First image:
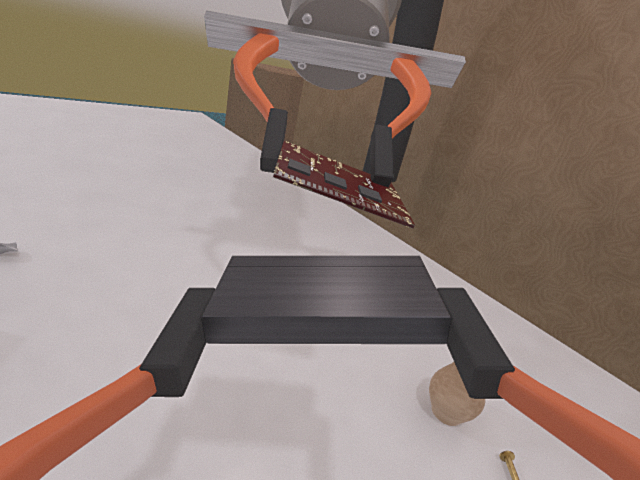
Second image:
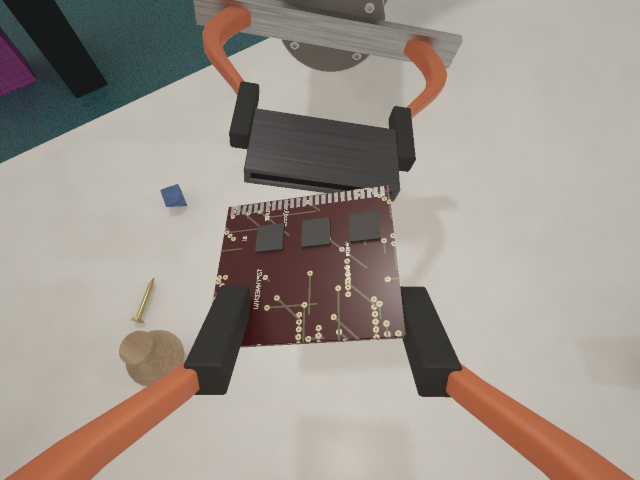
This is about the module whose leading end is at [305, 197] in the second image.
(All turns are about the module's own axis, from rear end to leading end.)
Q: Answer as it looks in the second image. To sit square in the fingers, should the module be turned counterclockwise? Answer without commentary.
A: No
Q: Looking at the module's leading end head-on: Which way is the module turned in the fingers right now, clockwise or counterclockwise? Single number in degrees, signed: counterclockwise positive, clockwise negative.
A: -13
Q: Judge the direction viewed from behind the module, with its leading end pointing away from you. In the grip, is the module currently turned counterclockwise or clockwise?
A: Counterclockwise
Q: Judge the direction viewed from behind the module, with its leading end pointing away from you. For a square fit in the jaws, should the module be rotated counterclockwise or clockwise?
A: Clockwise
